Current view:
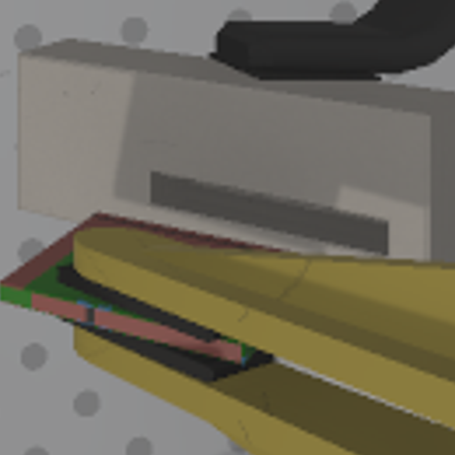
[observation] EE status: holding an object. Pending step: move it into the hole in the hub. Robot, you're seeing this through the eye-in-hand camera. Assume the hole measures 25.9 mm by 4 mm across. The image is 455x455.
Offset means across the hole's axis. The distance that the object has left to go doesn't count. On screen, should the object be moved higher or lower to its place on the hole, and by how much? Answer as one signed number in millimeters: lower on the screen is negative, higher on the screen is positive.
+4 mm
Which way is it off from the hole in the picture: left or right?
Left
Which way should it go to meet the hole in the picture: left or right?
Right
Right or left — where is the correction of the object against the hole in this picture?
Right
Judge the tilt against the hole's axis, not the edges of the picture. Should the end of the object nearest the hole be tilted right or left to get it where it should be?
right
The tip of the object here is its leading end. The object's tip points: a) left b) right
a
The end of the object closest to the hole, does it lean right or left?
It leans left.
